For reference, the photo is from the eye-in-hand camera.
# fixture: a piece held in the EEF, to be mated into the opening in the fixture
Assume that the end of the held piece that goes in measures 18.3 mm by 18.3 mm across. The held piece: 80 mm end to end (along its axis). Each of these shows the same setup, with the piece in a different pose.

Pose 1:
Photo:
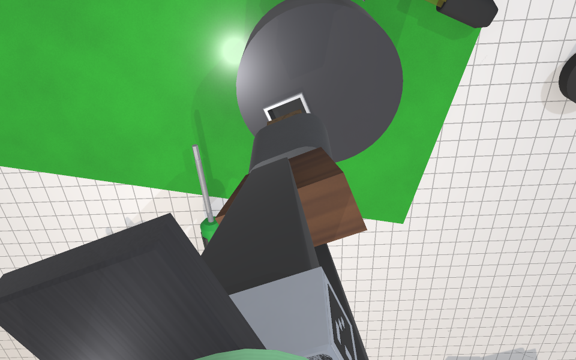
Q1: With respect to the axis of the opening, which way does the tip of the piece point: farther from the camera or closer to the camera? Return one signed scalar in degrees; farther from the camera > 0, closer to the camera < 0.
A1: 0
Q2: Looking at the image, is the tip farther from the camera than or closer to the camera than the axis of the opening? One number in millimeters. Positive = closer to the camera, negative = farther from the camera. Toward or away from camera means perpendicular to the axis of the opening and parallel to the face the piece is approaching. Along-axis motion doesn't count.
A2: 0.1
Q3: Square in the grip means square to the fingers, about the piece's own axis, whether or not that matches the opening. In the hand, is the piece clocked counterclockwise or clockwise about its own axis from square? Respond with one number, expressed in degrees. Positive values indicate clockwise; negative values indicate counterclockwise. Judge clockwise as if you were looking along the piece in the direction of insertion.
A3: 0
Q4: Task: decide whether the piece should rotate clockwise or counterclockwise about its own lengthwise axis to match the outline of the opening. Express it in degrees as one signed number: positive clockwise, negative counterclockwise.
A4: 0
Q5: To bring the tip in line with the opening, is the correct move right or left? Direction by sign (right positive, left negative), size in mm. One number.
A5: 0.0

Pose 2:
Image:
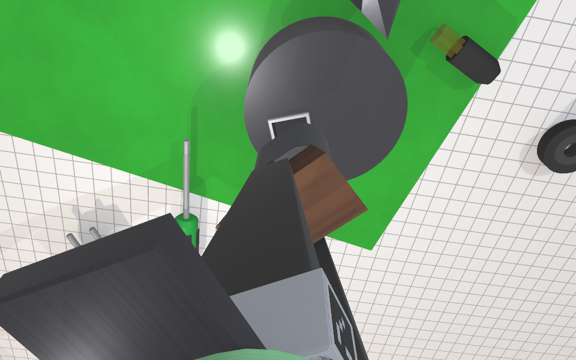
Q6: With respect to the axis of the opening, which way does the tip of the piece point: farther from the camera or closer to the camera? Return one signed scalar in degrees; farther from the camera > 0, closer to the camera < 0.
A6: 8
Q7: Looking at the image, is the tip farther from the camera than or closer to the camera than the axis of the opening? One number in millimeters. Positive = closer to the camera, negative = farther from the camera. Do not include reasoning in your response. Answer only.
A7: -0.4
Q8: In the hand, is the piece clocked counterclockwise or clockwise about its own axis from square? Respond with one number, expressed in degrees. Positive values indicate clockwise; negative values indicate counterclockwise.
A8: -13
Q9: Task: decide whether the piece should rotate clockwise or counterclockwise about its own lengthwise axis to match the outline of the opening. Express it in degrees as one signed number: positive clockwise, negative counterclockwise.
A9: 26
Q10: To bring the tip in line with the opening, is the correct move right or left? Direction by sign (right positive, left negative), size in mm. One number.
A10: -0.1

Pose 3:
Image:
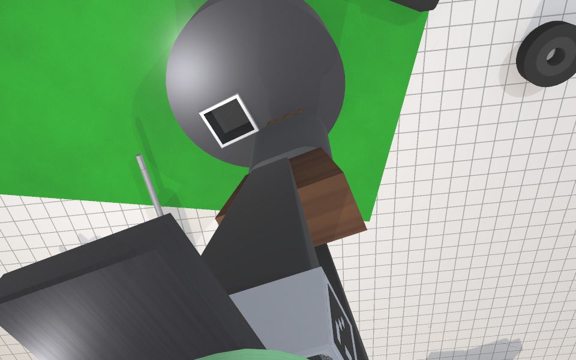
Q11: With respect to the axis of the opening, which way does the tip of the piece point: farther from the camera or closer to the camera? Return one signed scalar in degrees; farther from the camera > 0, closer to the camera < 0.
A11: 0
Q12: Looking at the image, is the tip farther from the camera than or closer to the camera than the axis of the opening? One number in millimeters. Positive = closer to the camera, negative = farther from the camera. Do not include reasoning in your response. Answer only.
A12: -2.5
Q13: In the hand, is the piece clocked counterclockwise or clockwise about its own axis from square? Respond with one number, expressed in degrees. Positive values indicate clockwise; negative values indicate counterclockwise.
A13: 0
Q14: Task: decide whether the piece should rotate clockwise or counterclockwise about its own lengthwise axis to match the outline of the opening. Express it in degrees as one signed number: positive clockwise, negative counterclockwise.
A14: -3
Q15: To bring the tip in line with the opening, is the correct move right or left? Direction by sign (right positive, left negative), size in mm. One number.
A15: -31.7

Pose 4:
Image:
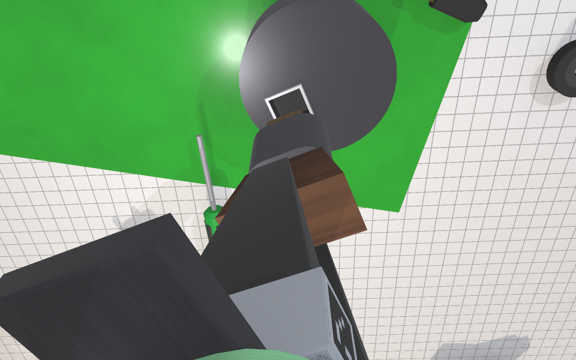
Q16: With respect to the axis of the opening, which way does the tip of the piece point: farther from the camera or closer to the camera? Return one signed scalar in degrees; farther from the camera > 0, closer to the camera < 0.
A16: 0
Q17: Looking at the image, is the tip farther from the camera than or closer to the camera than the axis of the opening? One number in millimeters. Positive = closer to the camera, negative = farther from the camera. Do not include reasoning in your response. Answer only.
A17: 0.0
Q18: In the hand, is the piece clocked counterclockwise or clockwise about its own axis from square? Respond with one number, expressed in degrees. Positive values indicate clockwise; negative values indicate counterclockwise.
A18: 0
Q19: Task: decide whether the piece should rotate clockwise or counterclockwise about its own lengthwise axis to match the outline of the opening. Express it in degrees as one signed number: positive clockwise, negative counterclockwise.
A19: 0
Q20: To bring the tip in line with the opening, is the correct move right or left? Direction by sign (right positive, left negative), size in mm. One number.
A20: 0.0

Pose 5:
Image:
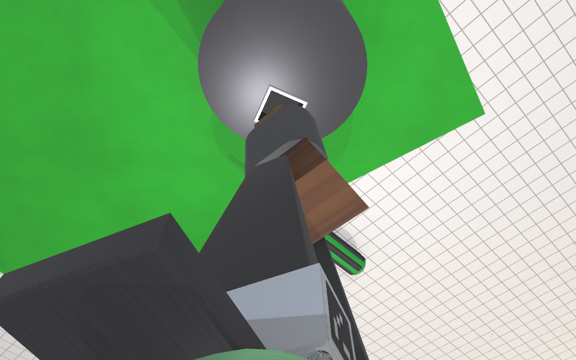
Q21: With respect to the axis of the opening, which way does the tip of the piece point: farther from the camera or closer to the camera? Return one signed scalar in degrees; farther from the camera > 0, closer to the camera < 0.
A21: 0
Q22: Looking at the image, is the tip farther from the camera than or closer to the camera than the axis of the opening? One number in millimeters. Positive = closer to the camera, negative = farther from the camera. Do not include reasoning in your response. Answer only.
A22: -0.2
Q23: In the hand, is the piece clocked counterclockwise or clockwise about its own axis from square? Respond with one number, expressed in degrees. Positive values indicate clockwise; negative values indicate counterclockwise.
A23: -16
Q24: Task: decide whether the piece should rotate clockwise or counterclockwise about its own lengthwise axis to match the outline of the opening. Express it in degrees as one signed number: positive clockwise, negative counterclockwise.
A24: -27
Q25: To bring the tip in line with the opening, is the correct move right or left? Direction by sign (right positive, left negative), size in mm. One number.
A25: 0.1

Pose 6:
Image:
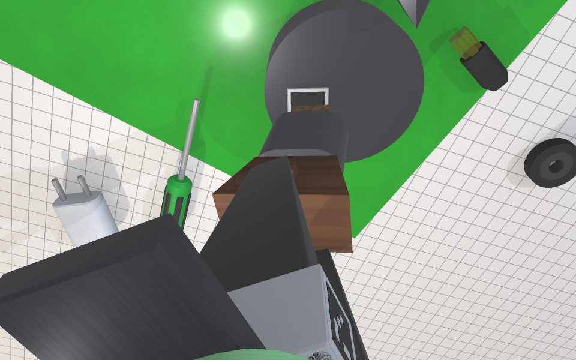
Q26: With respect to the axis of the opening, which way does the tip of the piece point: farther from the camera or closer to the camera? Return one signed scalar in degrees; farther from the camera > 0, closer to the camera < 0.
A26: -2
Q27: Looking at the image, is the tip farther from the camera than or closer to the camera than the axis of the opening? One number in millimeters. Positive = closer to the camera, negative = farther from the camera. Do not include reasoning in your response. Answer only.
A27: 2.5
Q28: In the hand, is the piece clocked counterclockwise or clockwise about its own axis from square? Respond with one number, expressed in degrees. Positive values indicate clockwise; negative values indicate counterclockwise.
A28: 16
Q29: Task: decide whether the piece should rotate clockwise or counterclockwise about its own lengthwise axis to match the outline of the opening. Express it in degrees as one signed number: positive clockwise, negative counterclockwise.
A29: 6
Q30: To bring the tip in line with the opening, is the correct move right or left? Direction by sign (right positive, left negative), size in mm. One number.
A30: -2.3

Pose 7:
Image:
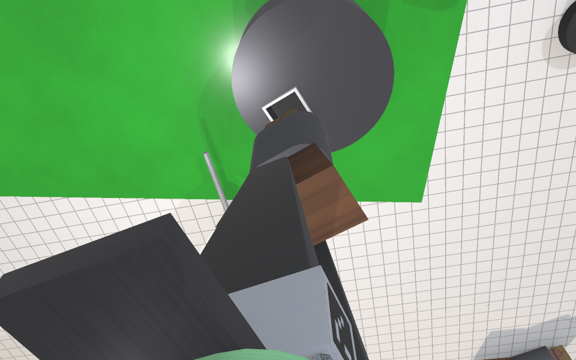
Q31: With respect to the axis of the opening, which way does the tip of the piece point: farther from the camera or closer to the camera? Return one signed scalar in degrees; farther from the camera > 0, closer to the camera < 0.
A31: 0
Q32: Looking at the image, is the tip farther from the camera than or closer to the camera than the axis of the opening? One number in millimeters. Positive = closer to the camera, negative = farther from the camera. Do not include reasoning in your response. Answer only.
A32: 0.1
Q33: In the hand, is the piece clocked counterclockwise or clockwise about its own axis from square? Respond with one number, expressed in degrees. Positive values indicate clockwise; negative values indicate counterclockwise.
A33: -9
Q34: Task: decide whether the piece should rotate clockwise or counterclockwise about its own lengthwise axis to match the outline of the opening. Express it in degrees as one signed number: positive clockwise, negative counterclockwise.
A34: 0
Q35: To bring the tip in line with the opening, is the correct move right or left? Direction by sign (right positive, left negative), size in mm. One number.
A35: -0.3

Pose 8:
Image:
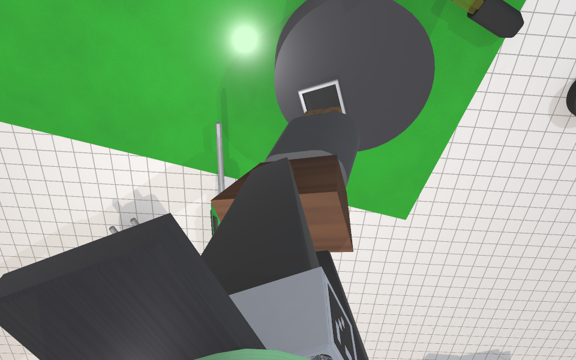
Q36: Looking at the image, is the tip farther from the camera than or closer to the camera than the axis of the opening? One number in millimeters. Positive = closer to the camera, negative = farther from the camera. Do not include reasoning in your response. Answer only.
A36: 0.3
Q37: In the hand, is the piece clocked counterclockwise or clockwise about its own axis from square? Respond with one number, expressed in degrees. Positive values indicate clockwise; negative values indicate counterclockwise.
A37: 6
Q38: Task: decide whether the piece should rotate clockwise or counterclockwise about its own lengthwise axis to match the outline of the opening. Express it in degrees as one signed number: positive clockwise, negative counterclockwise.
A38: 0
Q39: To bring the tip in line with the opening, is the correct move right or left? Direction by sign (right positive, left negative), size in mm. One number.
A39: -0.2
